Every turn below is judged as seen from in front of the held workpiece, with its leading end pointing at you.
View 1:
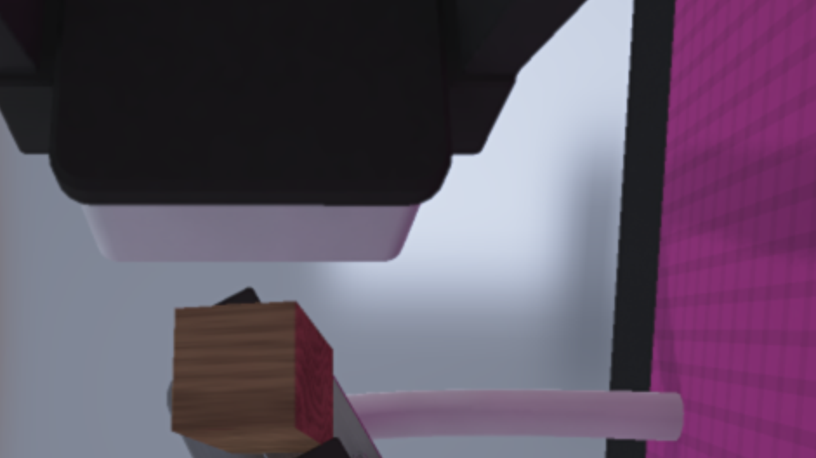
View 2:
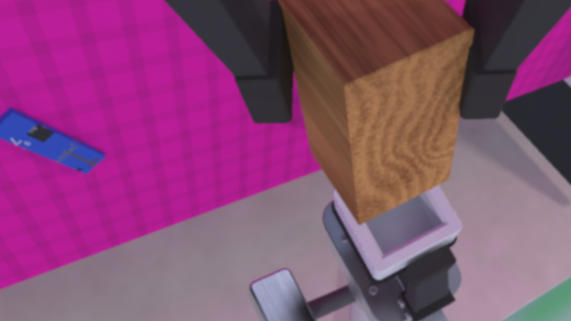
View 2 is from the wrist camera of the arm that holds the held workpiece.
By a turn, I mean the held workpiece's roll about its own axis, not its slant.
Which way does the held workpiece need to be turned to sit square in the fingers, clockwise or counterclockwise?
Counterclockwise

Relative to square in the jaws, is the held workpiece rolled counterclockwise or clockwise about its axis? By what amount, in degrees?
Clockwise, 29°
